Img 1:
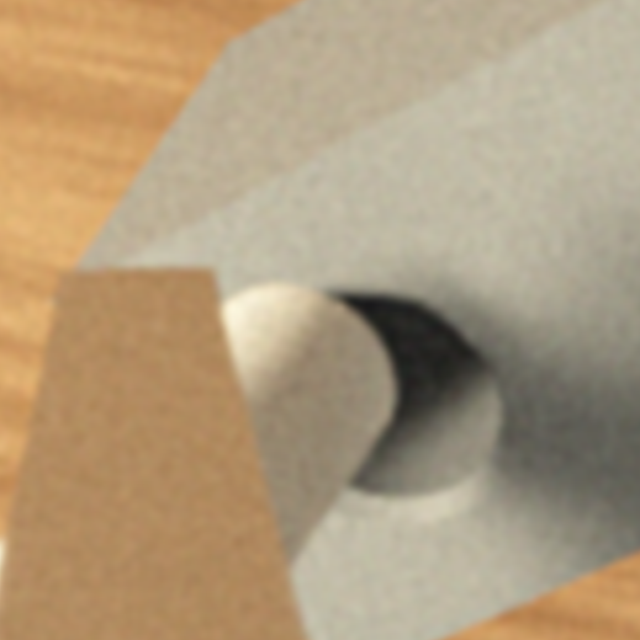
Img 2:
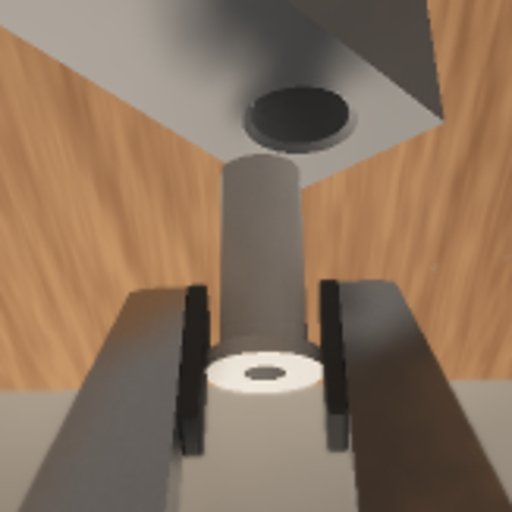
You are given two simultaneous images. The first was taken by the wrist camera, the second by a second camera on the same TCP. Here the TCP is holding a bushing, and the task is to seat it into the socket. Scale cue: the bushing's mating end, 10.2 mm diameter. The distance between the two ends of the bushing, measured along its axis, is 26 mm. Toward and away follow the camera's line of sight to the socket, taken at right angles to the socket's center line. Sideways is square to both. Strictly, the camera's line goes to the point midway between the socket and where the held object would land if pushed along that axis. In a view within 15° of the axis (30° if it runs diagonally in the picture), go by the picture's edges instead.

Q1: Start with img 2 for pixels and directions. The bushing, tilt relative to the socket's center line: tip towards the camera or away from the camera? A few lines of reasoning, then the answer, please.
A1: Tip at (260, 173)
20 mm back along its center line: (263, 324)
If it were straight, that would be at (263, 319)
The difference has a component of 5.6 px away from the camera
At about 3.81 px/mm, that's 5.6 / 3.81 = 1.5 mm
Its back end leans asin(1.5 / 20) = 4° that way, so its tip points towards the camera
Answer: towards
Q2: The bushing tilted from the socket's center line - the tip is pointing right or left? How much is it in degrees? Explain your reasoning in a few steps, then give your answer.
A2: Tip at (260, 173)
20 mm back along its center line: (263, 324)
If it were straight, that would be at (263, 319)
The difference has a component of 0.1 px right
At about 8.56 px/mm, that's 0.1 / 8.56 = 0.0 mm
Its back end leans asin(0.0 / 20) = 0° that way
Answer: 0 deg
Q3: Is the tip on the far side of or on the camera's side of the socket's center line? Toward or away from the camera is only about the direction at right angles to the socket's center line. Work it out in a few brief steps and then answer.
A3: Img 2: tip at (260, 173), socket at (300, 121)
Img 1: tip at (300, 373), socket at (377, 407)
Let g be the gap along the axis, d the offset away from img 2's camera, and s the offset to the right in img 2
s ≈ -5.3 mm
In img 2 it looks 6.4 mm out along the axis: 0.81 g + 0.58 d + 0.01 s = 6.4
In img 1 it looks -4.3 mm across the axis (right is positive): -0.94 d + 0.34 s = -4.3
Solving: g = 6.1 mm, d = 2.7 mm
Answer: far side
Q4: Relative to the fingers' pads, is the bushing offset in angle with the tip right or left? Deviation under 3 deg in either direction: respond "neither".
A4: neither
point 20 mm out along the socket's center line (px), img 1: (265, 624)
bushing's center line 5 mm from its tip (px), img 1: (264, 424)
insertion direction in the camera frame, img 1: [0.32, -0.53, 0.78]
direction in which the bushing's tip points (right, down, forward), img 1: [0.39, -0.52, 0.76]
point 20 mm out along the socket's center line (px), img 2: (306, 259)
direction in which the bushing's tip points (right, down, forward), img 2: [-0.02, -0.81, 0.58]
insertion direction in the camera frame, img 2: [-0.02, -0.77, 0.64]
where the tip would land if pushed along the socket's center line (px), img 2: (259, 134)
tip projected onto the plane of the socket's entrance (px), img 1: (334, 312)
